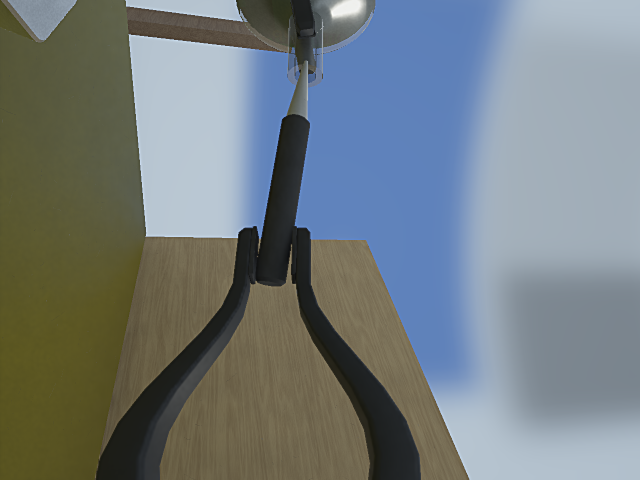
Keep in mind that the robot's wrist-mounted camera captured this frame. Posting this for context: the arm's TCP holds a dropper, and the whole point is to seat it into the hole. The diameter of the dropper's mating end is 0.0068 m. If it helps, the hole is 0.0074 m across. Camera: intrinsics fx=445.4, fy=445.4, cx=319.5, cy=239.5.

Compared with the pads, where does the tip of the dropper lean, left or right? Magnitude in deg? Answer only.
Right, 8°

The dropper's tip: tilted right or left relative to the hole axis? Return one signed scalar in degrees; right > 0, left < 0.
7

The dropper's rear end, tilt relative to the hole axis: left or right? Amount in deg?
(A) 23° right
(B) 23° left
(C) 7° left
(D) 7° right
C

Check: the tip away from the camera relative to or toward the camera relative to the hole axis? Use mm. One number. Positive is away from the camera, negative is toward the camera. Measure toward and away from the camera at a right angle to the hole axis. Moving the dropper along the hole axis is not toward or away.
-7.5

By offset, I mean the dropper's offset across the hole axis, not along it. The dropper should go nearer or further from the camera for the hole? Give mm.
Further, 7.5 mm.

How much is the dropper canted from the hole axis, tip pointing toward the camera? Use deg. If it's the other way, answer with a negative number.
2

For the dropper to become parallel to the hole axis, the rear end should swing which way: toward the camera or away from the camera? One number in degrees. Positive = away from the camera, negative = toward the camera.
-2
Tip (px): (306, 61)
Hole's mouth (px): (305, 76)
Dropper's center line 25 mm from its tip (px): (294, 130)
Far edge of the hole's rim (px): (305, 83)
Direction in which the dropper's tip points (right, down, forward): [0.13, -0.95, 0.28]
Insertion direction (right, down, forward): [0.00, -0.95, 0.31]

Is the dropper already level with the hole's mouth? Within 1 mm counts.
Yes
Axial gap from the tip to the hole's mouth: 0.4 mm
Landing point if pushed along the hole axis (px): (306, 60)
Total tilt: 8°
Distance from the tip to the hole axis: 7.5 mm
